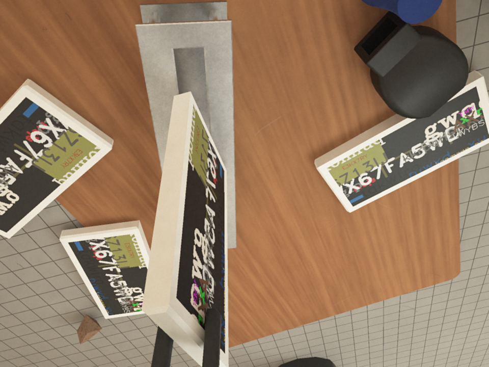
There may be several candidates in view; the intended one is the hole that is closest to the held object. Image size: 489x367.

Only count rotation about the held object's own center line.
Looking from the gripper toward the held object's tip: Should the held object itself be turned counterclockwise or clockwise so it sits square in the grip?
Clockwise

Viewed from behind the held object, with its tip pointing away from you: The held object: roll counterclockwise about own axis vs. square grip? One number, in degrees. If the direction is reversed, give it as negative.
+16
